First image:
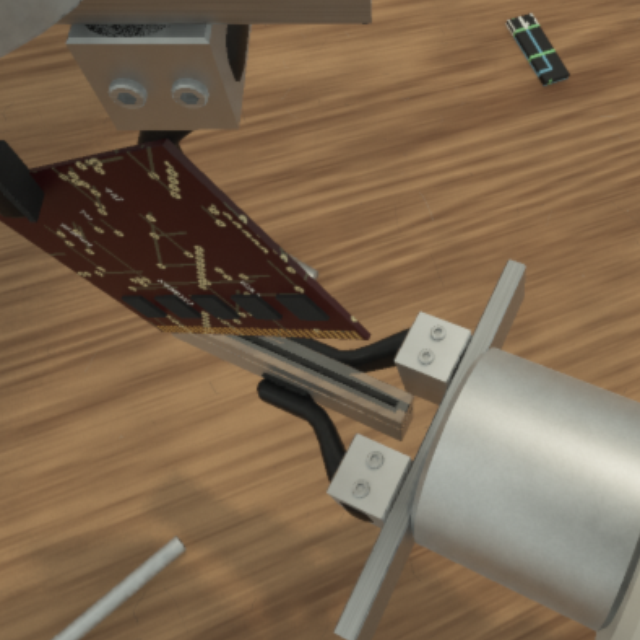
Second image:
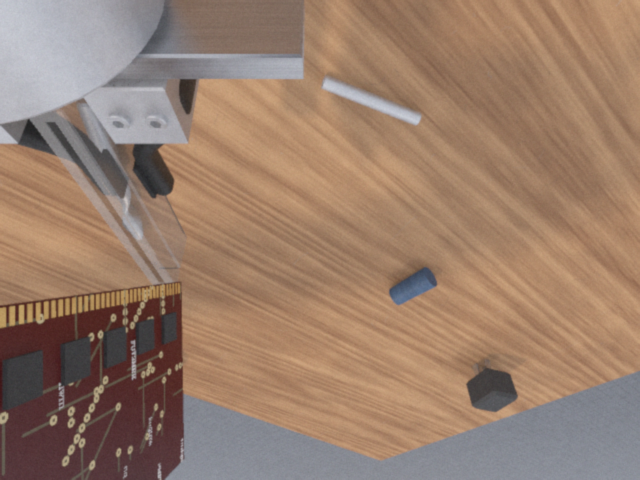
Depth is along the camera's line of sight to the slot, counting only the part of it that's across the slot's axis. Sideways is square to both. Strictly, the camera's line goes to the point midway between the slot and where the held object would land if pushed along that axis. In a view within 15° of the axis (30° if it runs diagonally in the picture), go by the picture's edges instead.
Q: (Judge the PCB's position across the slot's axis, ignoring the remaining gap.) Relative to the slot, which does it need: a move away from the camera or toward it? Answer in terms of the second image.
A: away

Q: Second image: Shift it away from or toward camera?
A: Away

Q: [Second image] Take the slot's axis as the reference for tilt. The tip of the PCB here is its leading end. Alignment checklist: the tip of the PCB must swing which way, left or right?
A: right

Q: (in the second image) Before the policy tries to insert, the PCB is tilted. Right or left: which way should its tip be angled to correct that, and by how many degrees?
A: Right, 17.0 degrees

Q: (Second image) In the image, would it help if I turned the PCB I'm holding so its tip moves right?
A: Yes

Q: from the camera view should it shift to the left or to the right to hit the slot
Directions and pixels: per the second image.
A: to the left

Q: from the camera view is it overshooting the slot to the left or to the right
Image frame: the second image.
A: to the right

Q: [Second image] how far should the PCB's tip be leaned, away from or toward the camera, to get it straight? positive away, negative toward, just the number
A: +27.5°

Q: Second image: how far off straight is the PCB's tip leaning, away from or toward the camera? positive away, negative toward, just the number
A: -27.5°

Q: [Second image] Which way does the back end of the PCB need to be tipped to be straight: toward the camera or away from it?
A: The back end needs to be tipped toward the camera.
